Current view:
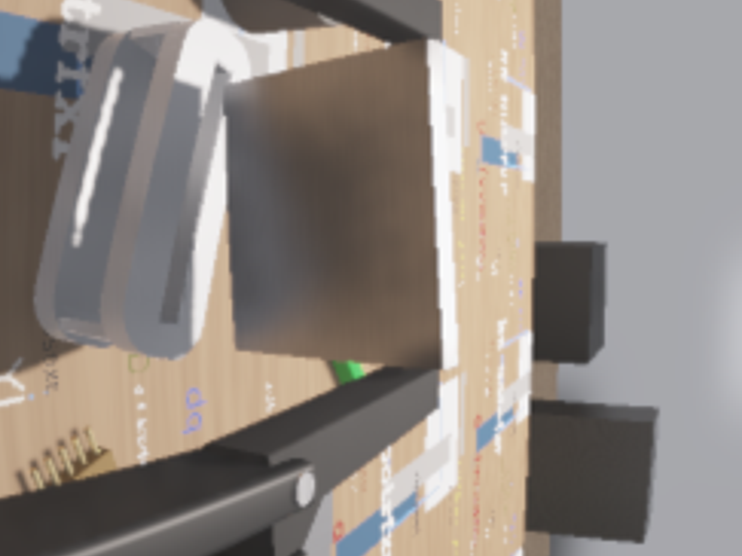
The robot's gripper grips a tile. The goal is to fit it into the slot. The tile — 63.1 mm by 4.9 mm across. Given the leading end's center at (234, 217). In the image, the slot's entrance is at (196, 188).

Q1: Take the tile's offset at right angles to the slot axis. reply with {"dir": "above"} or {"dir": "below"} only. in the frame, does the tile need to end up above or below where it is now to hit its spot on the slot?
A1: {"dir": "above"}
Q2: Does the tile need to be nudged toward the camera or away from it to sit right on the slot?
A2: Toward it
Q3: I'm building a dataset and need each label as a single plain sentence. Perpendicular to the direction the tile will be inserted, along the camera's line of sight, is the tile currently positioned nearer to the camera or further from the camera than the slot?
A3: It is positioned further from the camera.
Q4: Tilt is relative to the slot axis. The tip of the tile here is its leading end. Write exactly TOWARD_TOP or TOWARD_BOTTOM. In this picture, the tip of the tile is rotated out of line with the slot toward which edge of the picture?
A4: TOWARD_BOTTOM
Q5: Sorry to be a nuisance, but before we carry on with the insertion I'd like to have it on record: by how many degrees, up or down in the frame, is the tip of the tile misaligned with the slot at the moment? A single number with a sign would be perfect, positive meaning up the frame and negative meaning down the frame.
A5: -4°
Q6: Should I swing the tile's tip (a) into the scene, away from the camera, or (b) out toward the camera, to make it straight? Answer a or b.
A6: b
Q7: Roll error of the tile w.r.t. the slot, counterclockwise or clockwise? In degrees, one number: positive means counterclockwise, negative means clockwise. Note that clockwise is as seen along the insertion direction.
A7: 18
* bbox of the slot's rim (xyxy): [161, 61, 231, 324]
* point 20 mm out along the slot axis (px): (264, 188)
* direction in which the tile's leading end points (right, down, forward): [-0.83, 0.06, 0.56]
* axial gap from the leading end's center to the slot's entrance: 8.2 mm
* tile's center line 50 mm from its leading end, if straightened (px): (429, 221)
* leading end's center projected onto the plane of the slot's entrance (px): (207, 216)
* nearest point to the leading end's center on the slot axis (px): (223, 188)
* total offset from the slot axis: 8.0 mm
